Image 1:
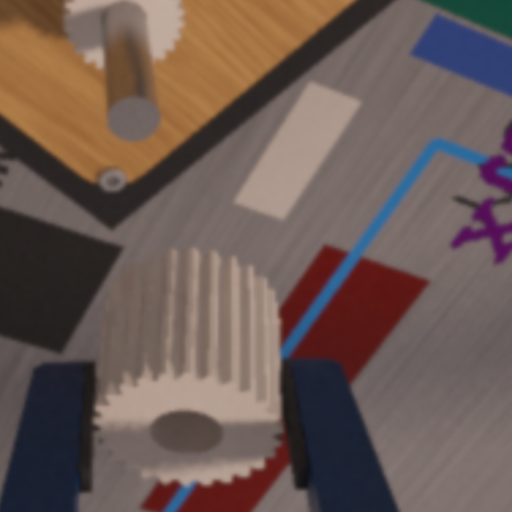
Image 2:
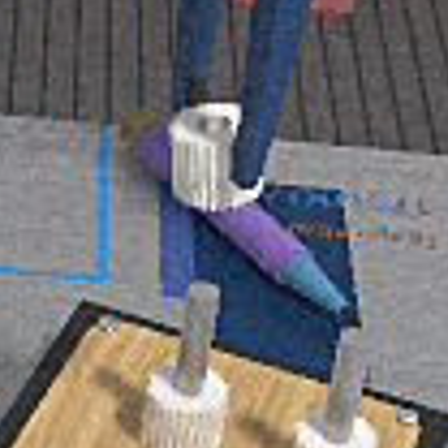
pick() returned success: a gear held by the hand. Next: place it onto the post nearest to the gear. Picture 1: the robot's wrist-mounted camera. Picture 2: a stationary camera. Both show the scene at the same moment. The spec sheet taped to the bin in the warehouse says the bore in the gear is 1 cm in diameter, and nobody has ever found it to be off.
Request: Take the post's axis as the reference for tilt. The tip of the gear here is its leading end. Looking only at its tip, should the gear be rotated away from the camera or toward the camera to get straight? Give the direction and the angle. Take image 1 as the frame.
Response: Away from the camera, 6°
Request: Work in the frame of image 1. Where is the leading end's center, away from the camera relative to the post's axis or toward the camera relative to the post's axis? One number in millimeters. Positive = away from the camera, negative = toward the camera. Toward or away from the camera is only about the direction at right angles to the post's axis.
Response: 5.7
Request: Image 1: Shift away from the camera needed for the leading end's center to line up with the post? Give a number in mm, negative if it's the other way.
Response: -5.7
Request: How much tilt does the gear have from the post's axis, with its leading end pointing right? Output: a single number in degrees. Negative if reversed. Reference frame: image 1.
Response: 8
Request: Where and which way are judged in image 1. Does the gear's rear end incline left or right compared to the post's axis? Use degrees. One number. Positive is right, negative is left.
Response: -8
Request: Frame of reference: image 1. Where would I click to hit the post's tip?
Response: (133, 119)
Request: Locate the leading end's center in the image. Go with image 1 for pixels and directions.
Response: (191, 307)
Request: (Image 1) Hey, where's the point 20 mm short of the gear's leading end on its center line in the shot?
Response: (186, 425)
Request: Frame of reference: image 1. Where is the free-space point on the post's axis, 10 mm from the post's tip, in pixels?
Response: (136, 151)
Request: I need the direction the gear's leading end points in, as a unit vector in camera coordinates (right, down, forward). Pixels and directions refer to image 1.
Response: [0.07, -0.60, 0.80]
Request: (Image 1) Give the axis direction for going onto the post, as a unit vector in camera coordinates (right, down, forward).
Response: [-0.06, -0.50, 0.87]
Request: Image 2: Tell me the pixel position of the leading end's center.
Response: (217, 187)
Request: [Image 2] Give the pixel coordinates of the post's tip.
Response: (204, 291)
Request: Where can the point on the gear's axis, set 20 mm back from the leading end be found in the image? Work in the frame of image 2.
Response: (215, 126)
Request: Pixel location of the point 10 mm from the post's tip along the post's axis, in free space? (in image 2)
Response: (208, 264)
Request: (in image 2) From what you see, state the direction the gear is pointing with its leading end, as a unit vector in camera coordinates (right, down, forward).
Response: [0.06, 0.86, 0.50]
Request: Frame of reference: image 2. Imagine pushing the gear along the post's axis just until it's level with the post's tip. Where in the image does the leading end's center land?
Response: (198, 306)
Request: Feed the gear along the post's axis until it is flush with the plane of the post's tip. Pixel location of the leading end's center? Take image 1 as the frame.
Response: (167, 141)
